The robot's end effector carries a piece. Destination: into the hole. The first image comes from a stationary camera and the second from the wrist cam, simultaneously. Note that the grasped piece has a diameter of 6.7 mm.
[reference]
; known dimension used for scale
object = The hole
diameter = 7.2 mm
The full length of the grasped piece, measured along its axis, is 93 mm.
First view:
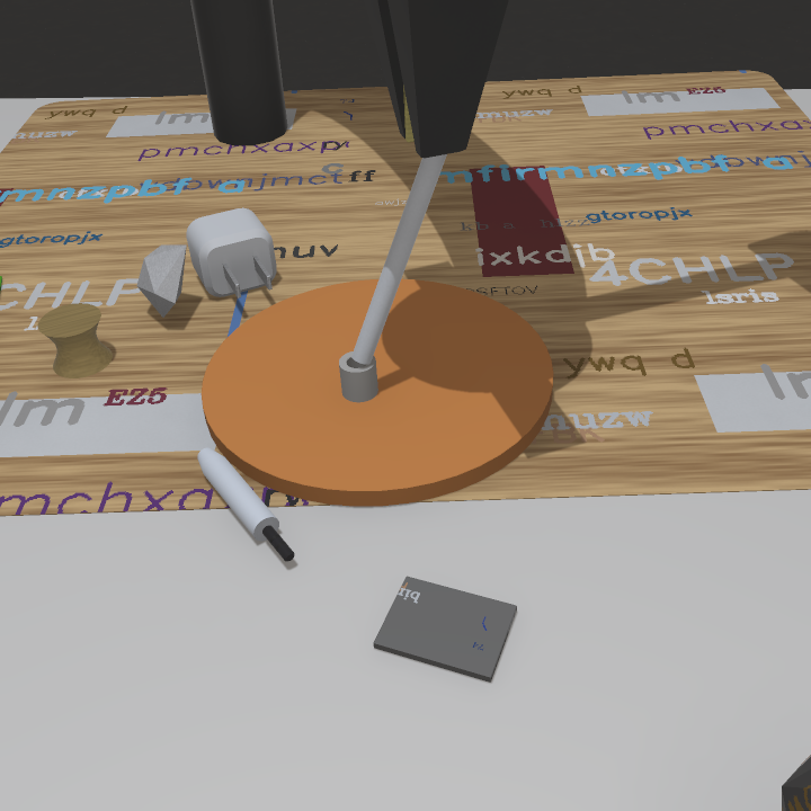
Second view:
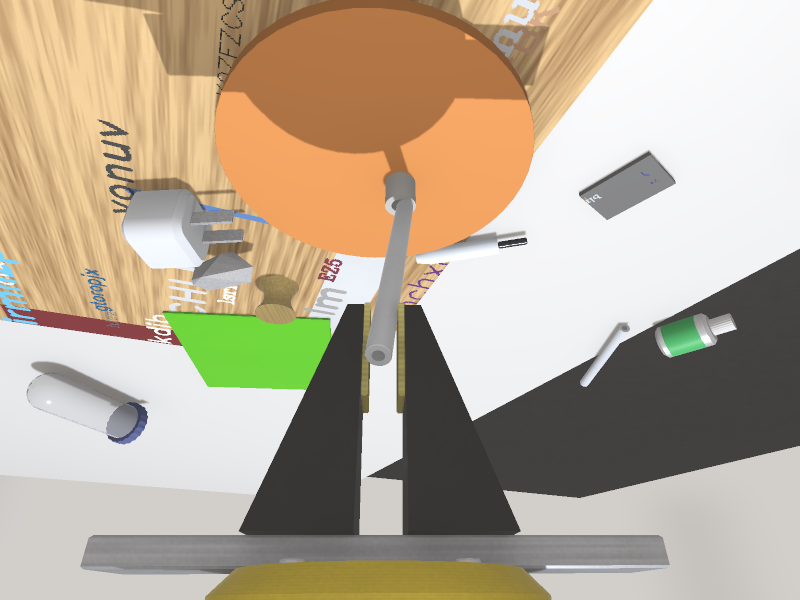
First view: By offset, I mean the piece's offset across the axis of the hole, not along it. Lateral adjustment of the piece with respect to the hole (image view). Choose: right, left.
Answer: Left
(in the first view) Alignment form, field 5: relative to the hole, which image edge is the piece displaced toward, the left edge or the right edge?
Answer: Right edge
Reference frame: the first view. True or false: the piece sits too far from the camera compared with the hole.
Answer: False
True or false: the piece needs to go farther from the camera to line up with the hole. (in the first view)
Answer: True
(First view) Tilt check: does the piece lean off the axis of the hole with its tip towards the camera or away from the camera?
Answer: towards
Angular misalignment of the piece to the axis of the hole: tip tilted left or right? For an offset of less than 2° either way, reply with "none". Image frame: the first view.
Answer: left
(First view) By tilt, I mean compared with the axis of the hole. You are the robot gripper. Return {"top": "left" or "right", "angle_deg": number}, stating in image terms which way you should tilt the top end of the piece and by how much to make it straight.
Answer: {"top": "left", "angle_deg": 23}
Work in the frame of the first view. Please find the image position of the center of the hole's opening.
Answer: [357, 361]
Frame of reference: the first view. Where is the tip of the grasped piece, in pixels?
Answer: [361, 359]
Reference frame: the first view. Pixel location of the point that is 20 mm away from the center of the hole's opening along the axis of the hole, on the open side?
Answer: [352, 310]
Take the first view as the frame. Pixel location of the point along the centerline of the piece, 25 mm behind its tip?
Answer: [385, 291]
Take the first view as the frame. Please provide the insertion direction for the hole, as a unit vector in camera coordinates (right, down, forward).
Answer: [0.04, 0.78, 0.62]
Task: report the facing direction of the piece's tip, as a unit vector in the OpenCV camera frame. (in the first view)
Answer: [-0.34, 0.86, 0.39]
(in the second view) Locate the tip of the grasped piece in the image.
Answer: [404, 207]
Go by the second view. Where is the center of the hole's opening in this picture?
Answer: [400, 206]
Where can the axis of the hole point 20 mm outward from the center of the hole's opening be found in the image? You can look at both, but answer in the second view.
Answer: [400, 245]
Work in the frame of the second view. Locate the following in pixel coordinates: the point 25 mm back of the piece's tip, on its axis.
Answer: [400, 234]
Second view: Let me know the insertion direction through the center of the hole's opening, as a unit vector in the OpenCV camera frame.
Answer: [0.00, -0.85, 0.52]
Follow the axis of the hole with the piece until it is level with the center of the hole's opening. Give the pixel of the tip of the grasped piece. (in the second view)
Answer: [404, 204]
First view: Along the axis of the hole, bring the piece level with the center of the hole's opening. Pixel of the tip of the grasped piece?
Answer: [361, 363]
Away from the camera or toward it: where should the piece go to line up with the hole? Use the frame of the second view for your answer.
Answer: Away from it
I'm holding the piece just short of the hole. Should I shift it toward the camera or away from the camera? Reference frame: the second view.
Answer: I should shift it away from the camera.
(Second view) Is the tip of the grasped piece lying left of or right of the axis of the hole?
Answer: right
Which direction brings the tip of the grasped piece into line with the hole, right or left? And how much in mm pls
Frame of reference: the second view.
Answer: 2 mm left
